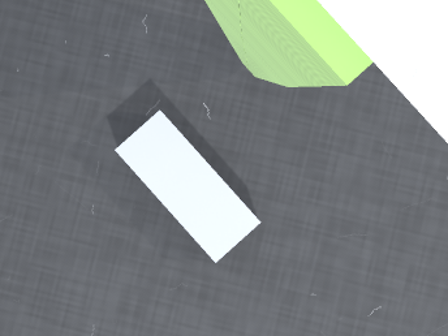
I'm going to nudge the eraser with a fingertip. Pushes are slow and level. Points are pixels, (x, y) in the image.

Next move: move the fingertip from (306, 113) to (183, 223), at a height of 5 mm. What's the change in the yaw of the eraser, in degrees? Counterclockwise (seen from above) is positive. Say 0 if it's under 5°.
-49
